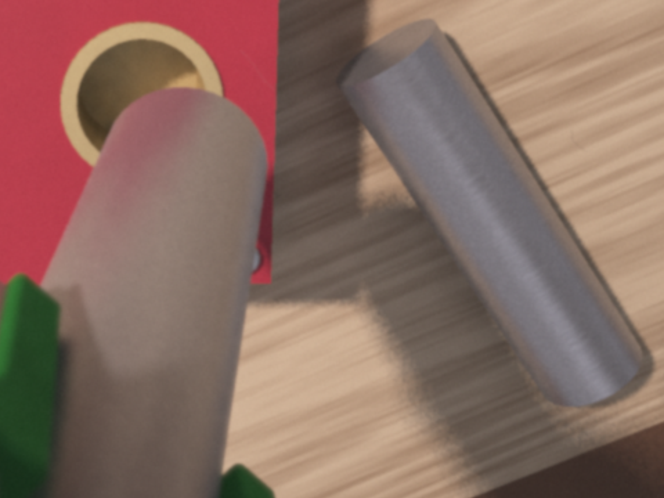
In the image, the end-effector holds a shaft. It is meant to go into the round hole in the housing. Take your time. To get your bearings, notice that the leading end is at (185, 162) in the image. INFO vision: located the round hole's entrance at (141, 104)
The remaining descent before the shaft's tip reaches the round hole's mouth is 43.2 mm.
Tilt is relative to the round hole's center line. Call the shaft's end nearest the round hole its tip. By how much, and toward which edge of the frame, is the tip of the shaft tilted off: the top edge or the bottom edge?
11° toward the top edge
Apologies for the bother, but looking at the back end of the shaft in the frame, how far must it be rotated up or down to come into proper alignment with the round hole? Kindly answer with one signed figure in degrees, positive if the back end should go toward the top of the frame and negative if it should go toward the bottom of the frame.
+11°
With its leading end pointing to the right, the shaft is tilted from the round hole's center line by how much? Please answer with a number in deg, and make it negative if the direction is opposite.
11
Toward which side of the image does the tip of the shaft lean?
Right
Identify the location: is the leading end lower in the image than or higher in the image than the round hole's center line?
Higher
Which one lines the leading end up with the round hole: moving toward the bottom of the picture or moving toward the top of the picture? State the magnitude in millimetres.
Down, 0.7 mm
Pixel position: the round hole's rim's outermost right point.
(206, 104)
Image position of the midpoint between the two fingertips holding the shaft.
(91, 441)
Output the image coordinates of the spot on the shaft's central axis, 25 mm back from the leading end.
(158, 252)
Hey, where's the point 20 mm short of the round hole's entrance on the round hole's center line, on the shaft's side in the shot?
(146, 129)
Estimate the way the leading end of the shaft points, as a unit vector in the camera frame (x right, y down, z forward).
[0.20, -0.47, 0.86]
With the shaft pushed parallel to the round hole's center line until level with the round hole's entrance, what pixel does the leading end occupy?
(167, 100)
